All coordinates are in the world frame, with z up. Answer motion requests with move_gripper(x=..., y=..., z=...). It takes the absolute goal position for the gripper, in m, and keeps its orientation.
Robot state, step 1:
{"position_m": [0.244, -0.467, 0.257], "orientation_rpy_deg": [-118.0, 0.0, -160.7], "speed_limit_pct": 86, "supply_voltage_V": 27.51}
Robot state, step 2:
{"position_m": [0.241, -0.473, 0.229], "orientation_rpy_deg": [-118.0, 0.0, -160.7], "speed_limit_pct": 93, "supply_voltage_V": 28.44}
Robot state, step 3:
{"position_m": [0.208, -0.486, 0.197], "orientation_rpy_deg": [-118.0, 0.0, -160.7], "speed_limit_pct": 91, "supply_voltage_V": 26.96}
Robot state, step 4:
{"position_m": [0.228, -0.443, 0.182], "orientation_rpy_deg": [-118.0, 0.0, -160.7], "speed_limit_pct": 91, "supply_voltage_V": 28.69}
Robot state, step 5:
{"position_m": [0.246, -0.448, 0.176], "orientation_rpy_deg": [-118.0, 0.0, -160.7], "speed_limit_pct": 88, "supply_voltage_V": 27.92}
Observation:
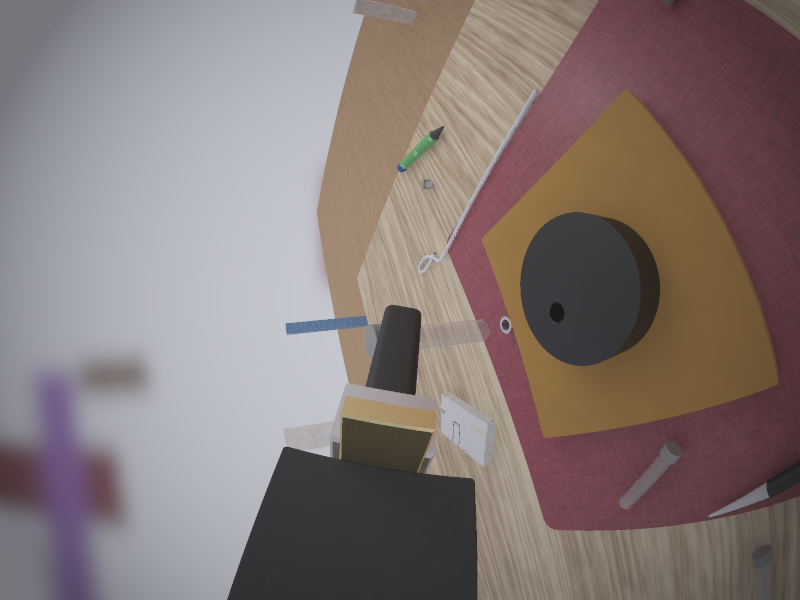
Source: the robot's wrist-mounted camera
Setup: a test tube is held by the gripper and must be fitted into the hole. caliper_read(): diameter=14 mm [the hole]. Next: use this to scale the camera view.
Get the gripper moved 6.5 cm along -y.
move_gripper(x=0.246, y=-0.513, z=0.176)

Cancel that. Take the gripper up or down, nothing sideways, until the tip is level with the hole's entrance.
move_gripper(x=0.246, y=-0.448, z=0.109)
